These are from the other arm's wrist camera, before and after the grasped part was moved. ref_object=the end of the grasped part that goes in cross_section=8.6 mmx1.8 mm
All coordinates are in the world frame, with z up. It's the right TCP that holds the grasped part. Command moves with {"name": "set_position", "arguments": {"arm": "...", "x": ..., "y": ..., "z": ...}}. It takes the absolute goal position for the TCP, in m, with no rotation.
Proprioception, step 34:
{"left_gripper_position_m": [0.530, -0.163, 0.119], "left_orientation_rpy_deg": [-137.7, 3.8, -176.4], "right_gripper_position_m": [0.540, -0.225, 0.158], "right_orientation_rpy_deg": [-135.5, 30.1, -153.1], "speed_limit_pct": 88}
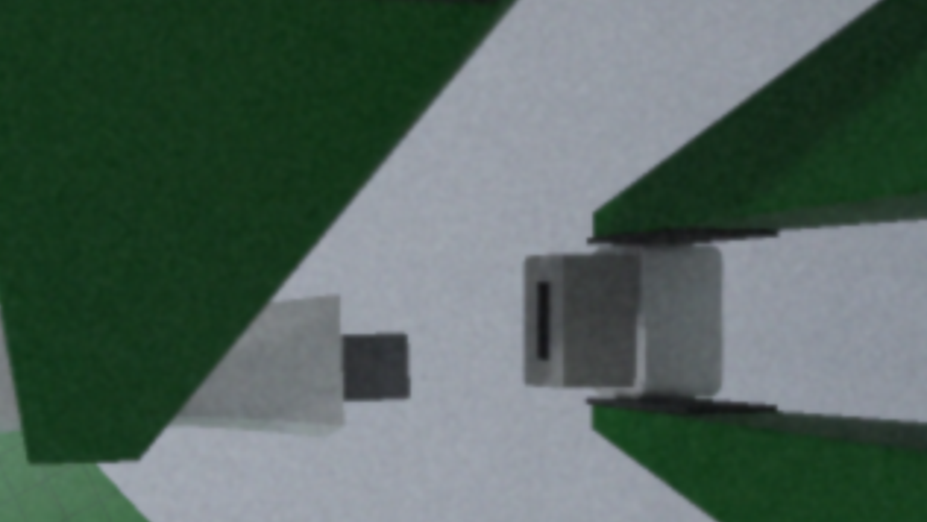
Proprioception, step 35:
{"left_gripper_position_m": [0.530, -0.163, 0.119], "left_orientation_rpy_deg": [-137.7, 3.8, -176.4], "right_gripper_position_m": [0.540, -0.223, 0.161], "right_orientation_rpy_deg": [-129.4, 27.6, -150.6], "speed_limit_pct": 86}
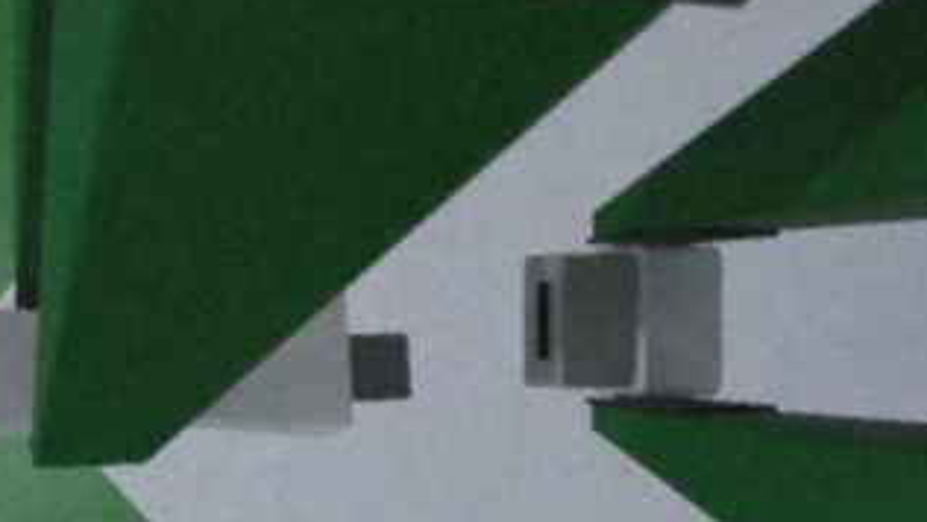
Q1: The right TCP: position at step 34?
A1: [0.540, -0.225, 0.158]
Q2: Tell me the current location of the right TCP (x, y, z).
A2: [0.540, -0.223, 0.161]
